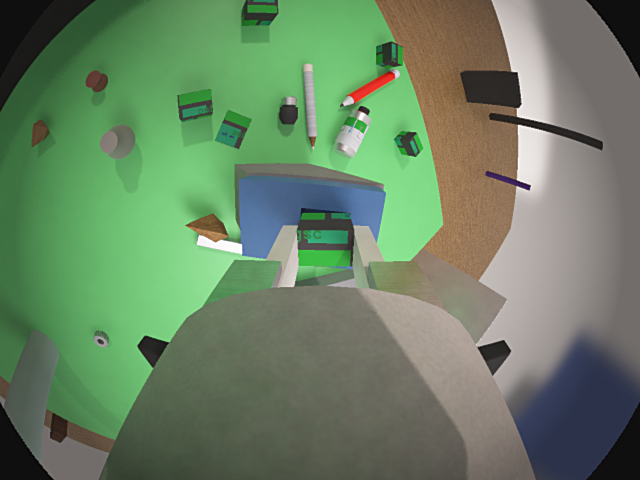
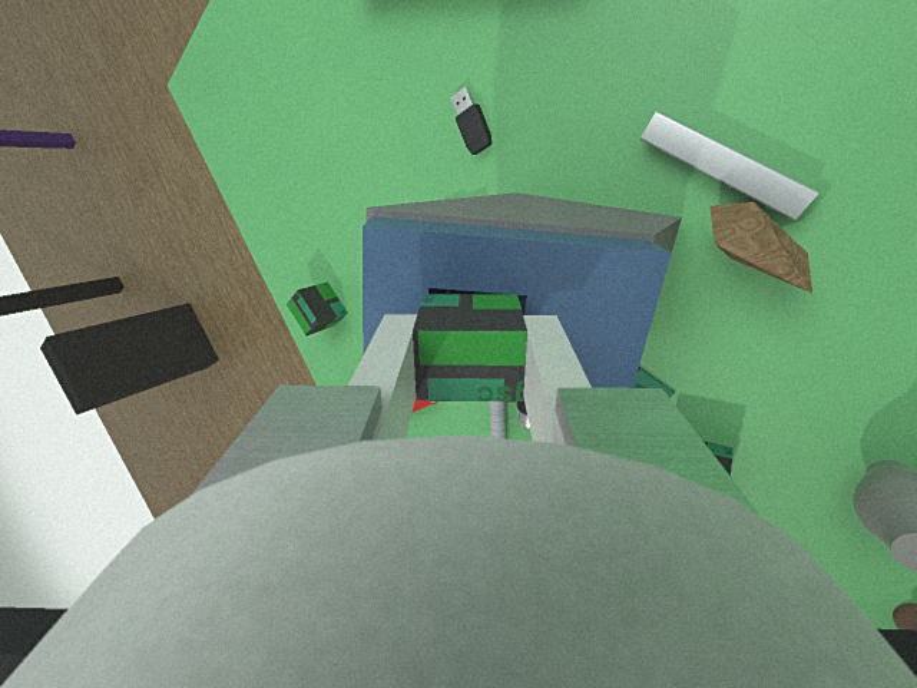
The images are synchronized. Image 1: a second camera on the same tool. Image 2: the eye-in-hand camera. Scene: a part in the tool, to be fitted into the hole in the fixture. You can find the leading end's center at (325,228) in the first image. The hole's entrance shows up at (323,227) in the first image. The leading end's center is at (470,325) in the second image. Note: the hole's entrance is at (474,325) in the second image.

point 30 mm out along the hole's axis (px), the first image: (320,244)
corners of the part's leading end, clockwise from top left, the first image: (302,212), (349,213), (348,243), (303,243)
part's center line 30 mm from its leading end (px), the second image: (469,361)
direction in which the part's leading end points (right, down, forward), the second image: [0.03, -0.41, 0.91]
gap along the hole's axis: 1.1 mm
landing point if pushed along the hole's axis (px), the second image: (470,324)
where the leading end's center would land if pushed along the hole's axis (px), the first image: (326,228)
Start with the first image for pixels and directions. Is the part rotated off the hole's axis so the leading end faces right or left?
left
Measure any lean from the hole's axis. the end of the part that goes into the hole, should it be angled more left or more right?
right
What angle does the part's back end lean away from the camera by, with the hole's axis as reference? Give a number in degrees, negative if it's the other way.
0
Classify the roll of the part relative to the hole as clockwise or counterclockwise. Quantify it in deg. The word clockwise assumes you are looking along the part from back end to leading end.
counterclockwise, 5°
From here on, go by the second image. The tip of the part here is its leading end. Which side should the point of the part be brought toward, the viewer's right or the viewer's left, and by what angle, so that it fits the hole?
The viewer's left, 3°
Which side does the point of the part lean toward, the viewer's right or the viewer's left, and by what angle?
The viewer's right, 3°
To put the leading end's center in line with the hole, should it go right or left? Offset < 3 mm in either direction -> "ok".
ok
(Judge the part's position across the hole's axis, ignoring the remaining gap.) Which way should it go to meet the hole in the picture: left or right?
Right
